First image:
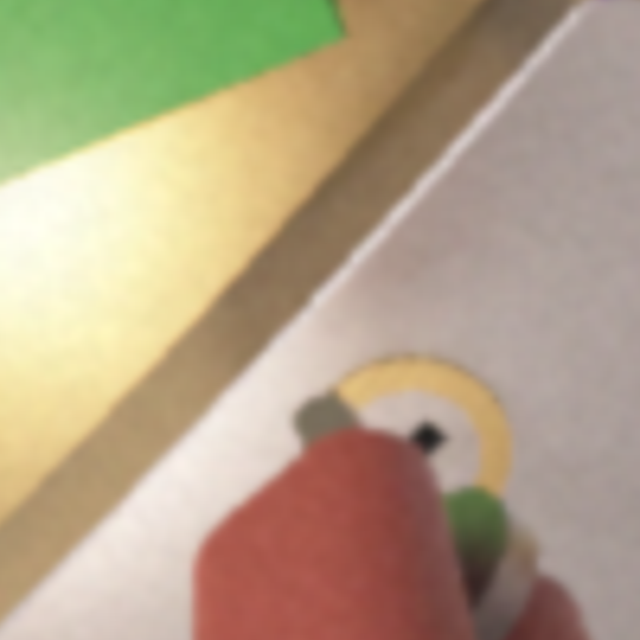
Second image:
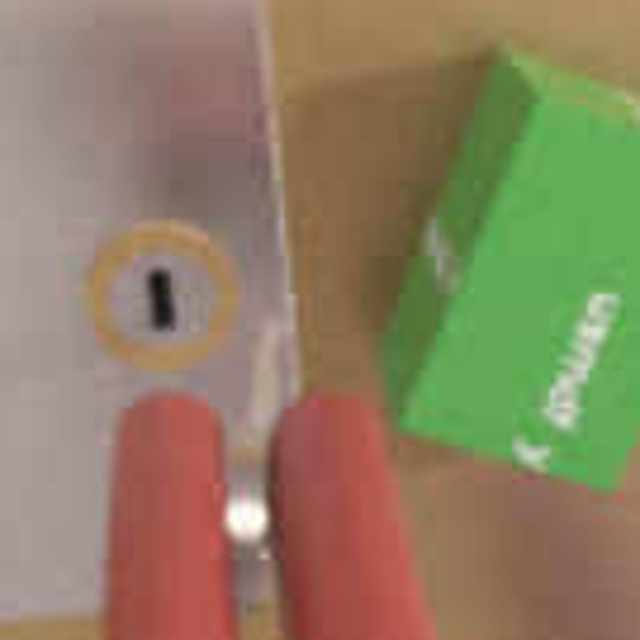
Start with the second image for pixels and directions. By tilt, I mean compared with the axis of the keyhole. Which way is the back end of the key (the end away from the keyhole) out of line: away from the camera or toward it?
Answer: Away from the camera

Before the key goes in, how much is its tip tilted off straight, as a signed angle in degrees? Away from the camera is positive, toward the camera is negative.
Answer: -7°

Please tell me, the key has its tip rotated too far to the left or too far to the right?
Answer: Too far to the right.

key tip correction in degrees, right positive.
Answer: -7

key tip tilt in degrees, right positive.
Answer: 7

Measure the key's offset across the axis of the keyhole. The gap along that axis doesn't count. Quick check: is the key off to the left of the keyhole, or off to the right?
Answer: It's off to the right.

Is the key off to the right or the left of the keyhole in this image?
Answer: The right
